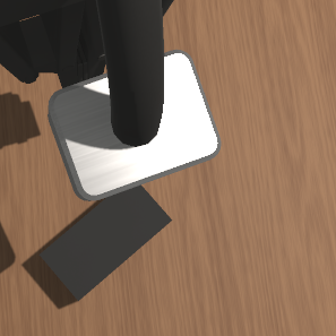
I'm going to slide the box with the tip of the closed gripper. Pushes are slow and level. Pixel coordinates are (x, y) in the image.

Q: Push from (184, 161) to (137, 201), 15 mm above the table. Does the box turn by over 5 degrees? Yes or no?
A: No
